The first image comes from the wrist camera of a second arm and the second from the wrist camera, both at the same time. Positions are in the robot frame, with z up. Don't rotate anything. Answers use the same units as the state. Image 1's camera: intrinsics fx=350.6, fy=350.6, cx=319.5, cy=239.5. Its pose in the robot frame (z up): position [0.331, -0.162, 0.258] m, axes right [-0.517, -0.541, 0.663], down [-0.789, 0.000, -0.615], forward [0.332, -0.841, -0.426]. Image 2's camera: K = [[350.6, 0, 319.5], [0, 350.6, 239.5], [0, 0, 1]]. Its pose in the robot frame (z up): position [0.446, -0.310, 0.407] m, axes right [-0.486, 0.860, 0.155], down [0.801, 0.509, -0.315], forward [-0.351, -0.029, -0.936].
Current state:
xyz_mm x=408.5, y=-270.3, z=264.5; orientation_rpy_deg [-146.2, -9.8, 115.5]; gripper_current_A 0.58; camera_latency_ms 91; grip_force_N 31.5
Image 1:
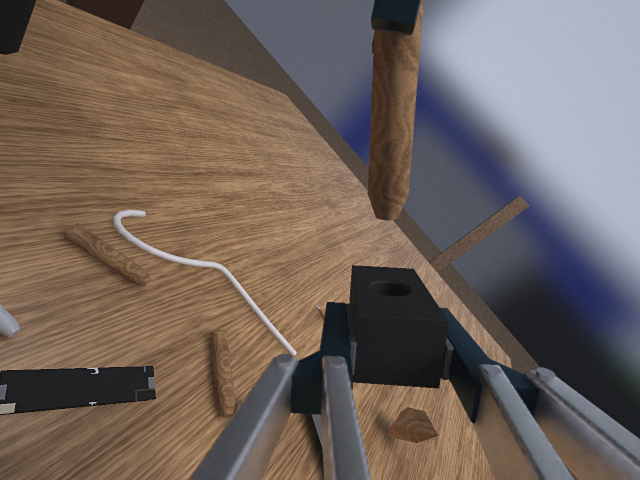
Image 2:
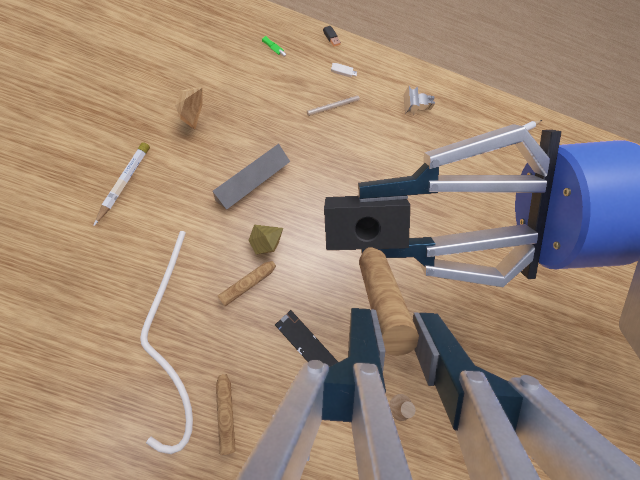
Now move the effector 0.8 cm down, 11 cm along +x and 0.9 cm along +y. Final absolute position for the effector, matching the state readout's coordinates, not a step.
x=518.5, y=-261.3, z=256.5
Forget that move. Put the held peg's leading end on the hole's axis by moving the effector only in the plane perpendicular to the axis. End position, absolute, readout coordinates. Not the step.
x=406.0, y=-271.9, z=267.1
